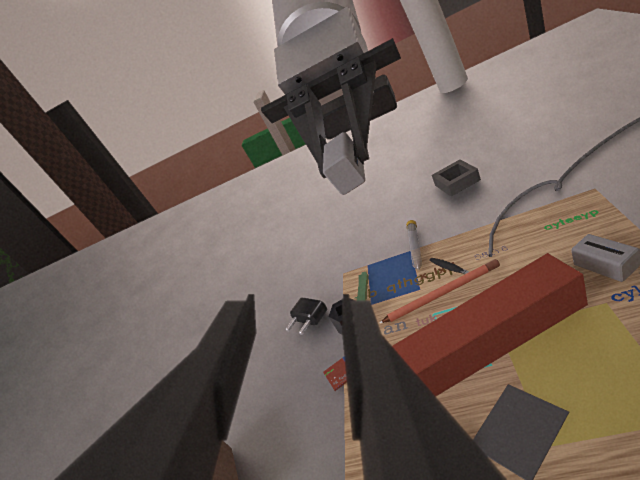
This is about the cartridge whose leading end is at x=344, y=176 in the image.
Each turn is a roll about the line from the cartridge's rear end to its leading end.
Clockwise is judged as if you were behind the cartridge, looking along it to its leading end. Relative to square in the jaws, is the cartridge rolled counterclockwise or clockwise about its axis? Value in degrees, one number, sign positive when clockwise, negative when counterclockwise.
+9.8

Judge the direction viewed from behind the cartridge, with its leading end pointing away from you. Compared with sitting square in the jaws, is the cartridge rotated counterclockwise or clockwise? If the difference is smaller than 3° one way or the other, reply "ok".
Clockwise

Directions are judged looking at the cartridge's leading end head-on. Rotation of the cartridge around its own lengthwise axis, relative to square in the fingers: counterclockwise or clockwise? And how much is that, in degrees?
9.8° counterclockwise

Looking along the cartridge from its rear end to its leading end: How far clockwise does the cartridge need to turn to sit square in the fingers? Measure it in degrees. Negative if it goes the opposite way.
-9.8
